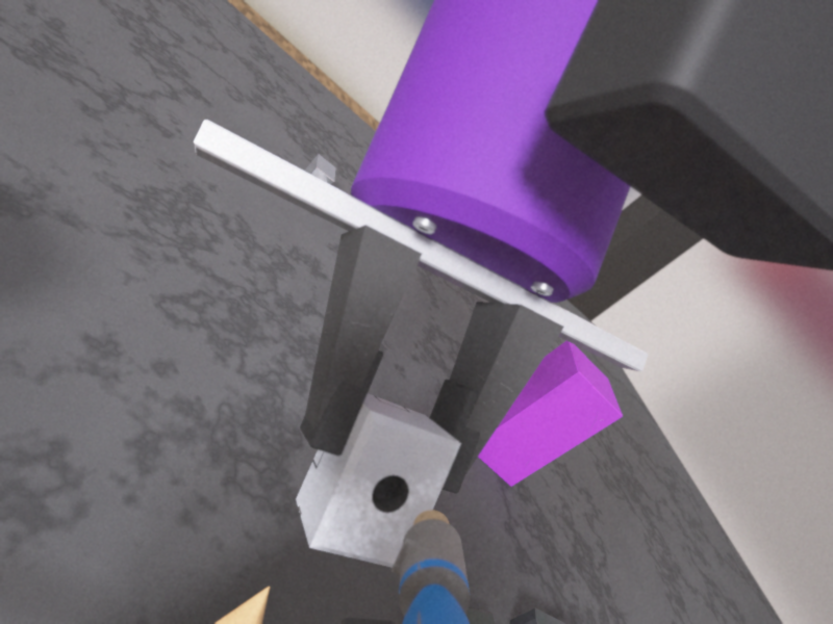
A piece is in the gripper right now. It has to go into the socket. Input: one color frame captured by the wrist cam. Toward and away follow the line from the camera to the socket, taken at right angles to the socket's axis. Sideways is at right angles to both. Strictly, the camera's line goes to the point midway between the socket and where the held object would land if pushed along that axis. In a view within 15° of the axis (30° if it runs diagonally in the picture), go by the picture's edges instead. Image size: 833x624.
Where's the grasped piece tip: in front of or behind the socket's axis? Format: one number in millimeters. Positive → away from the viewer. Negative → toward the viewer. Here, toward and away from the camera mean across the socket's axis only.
6.7
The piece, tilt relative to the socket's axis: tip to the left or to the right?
right
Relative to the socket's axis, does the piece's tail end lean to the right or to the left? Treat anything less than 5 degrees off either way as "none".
left
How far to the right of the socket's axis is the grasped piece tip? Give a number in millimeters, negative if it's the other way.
2.9
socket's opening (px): [390, 494]
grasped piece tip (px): [431, 525]
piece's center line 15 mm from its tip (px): [433, 573]
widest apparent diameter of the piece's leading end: 36 px
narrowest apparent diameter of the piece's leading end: 33 px
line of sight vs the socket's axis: 31 degrees
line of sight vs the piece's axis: 31 degrees
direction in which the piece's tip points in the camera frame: [0.00, -0.14, 0.99]
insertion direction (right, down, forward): [-0.35, -0.10, 0.93]
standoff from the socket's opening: 8.5 mm
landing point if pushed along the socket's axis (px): [416, 506]
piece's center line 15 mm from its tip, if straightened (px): [462, 567]
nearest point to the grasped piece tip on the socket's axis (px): [403, 512]
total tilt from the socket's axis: 21 degrees
